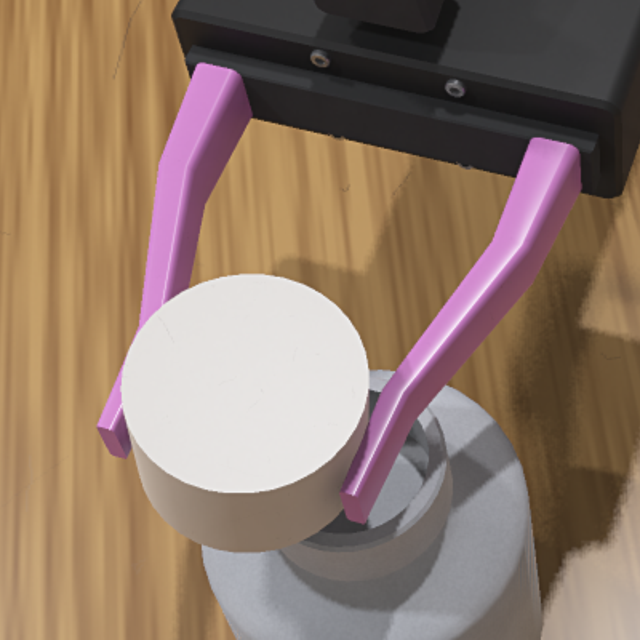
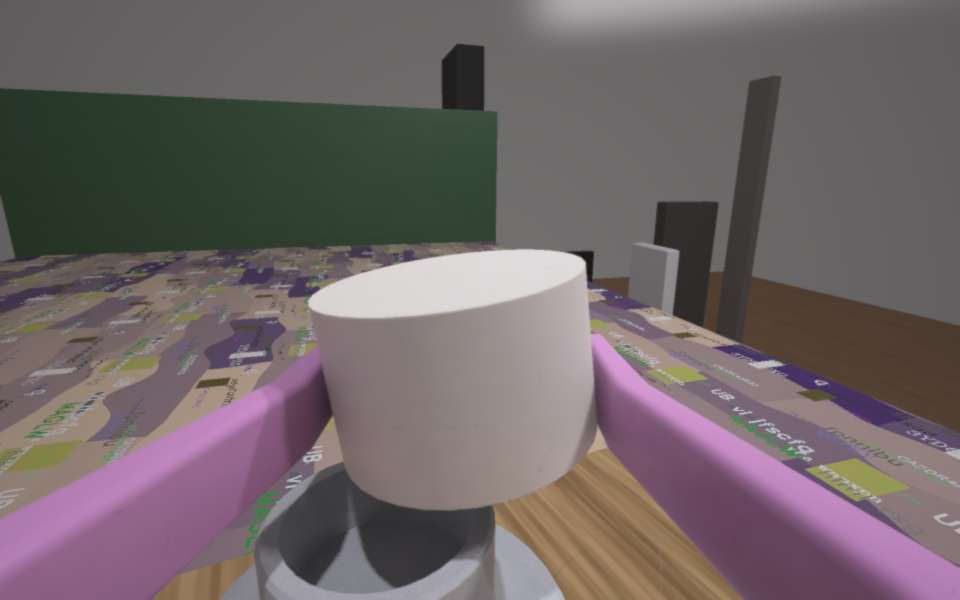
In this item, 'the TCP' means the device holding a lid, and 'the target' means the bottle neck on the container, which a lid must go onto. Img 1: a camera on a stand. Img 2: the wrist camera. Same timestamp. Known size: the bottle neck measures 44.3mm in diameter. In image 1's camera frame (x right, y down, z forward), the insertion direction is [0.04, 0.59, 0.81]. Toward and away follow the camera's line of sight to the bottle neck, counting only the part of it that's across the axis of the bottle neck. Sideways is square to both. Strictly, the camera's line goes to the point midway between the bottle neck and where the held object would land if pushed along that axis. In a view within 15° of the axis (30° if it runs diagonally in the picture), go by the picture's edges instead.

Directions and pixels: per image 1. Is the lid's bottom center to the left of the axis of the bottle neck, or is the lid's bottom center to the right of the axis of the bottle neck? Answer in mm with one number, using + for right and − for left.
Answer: -19
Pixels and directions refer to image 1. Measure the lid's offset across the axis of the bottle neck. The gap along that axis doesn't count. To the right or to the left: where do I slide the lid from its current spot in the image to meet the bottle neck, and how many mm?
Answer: To the right, 19 mm
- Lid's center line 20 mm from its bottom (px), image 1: (248, 404)
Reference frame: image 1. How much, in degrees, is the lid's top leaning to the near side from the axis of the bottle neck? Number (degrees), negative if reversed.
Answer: 5
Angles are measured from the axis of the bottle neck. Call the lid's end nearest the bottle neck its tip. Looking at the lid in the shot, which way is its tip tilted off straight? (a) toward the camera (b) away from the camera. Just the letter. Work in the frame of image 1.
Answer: b
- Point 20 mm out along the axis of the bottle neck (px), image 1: (336, 417)
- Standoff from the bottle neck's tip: 14 mm
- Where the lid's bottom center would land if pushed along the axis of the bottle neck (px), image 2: (470, 486)
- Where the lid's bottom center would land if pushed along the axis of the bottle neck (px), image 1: (264, 474)
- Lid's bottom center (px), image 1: (253, 445)
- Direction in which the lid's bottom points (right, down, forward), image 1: [-0.09, 0.56, 0.82]
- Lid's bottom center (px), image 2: (470, 426)
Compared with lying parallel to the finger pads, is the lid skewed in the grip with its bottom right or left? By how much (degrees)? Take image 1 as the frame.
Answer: Left, 8°
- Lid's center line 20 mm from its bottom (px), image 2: (456, 333)
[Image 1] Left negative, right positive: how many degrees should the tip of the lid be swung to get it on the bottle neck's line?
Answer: 6°
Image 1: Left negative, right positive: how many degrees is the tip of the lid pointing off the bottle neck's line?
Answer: -6°
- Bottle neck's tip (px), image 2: (380, 514)
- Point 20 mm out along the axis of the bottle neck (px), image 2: (375, 419)
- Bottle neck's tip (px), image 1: (348, 459)
